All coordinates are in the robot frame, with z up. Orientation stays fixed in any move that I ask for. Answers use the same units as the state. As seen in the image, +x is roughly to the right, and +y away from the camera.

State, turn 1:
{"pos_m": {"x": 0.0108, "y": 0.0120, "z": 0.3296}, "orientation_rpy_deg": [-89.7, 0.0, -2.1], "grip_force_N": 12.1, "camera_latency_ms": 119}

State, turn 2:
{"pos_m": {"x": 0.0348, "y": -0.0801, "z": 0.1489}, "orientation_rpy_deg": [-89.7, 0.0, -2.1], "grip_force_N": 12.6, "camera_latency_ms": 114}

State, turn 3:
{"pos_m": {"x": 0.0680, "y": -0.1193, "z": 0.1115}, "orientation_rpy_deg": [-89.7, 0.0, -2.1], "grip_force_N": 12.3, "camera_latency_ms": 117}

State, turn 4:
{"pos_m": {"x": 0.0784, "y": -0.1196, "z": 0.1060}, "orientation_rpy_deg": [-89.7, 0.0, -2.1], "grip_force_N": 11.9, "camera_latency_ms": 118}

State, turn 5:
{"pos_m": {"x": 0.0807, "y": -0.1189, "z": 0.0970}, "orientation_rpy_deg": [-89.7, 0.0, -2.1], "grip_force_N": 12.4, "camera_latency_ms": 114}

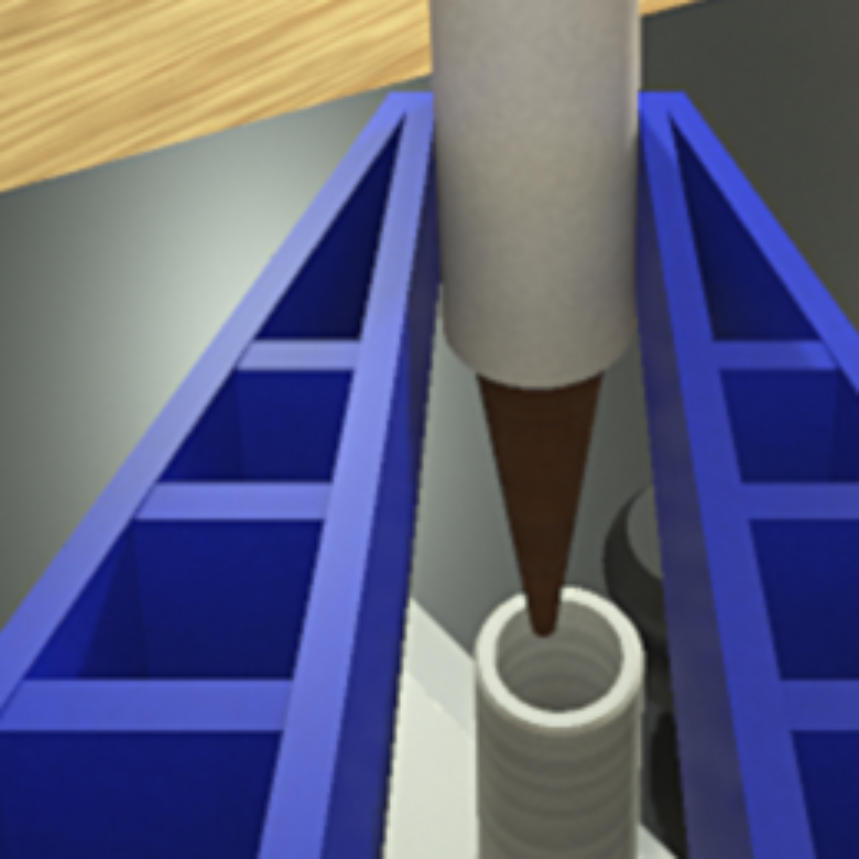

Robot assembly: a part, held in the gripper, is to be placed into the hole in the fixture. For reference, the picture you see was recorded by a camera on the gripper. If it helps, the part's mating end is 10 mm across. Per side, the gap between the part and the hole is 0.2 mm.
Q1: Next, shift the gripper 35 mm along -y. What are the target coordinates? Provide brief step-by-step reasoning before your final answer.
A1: Now at {"x": 0.0807, "y": -0.1189, "z": 0.0970}
Move by {"x": 0.0000, "y": -0.0350, "z": 0.0000}
x: 0.0807 + 0.0000 = 0.0807
y: -0.1189 - 0.0350 = -0.1539
z: 0.0970 + 0.0000 = 0.0970
So: {"x": 0.0807, "y": -0.1539, "z": 0.0970}
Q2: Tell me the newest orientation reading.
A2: [-89.7, 0.0, -2.1]
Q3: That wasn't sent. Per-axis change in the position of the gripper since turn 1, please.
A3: {"x": 0.0699, "y": -0.1309, "z": -0.2326}
